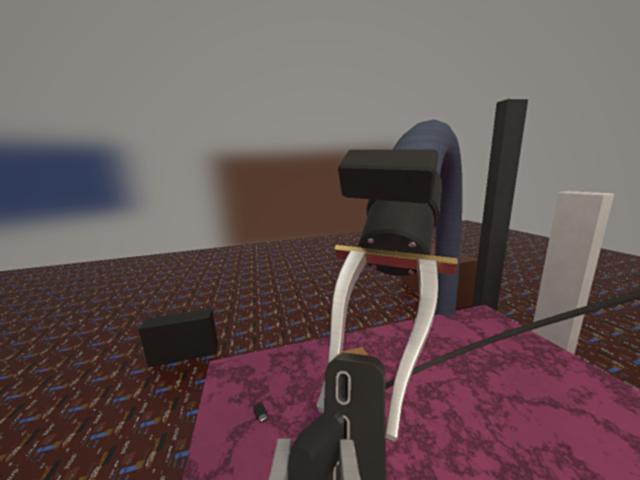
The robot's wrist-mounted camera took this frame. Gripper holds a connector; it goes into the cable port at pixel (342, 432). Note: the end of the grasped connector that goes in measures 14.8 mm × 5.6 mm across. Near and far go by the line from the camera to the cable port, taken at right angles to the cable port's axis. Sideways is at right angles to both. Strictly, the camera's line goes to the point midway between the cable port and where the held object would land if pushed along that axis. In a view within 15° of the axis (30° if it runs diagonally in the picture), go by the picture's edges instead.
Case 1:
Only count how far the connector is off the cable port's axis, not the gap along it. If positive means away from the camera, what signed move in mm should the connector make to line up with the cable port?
+11.6 mm
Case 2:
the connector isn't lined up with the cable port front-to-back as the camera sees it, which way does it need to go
back, away from the camera
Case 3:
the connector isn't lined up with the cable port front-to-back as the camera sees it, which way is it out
forward, toward the camera
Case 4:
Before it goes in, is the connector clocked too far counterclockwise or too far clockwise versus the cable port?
clockwise
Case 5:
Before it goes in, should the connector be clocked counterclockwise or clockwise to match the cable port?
counterclockwise
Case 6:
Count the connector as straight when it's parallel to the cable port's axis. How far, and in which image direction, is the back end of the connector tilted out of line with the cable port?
10° to the left
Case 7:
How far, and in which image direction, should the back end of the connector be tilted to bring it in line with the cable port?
10° to the right
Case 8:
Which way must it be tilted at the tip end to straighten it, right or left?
left
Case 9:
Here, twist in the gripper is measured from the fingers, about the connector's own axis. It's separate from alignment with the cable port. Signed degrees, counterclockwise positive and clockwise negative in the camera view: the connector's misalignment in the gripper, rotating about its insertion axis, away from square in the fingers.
-8°
